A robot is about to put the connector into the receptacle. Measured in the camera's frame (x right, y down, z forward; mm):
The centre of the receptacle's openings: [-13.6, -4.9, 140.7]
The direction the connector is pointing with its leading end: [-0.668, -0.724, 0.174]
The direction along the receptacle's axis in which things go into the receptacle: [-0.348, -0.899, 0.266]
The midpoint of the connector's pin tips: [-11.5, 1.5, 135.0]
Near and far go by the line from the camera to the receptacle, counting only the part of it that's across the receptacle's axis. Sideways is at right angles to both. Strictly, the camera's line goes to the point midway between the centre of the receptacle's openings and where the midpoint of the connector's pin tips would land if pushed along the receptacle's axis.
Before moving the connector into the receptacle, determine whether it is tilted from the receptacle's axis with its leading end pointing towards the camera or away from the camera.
Towards

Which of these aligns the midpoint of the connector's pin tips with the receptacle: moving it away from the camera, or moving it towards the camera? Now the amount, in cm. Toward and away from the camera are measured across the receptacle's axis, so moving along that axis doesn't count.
Away, 0.4 cm

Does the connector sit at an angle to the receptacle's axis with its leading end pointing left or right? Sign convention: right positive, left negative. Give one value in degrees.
-21

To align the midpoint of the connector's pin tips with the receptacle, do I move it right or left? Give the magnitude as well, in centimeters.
Right, 0.1 cm
